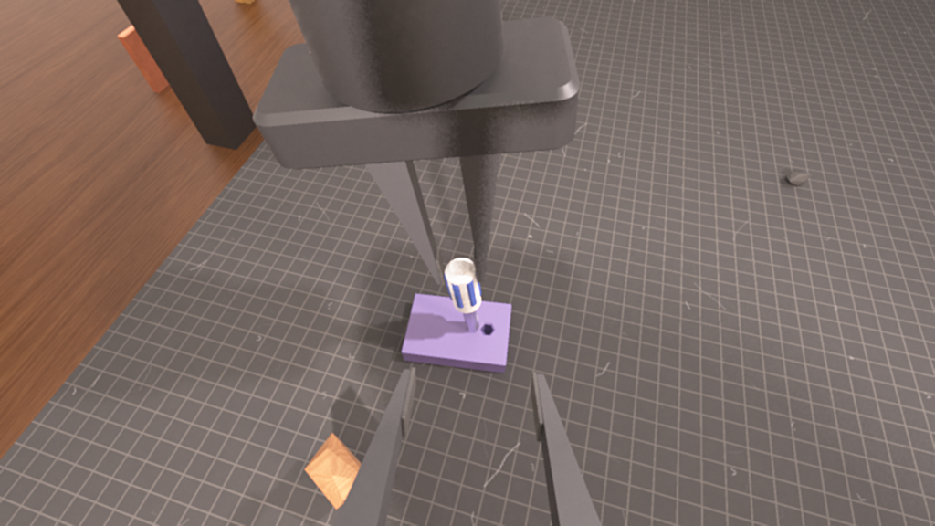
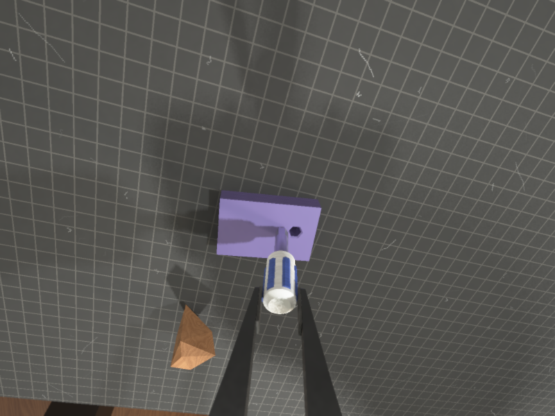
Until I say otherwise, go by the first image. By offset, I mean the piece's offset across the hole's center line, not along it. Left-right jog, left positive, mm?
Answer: -10 mm

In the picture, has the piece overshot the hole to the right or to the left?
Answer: It has overshot to the left.

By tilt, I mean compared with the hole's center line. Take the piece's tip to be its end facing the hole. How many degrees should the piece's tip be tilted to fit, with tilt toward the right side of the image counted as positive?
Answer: -6°
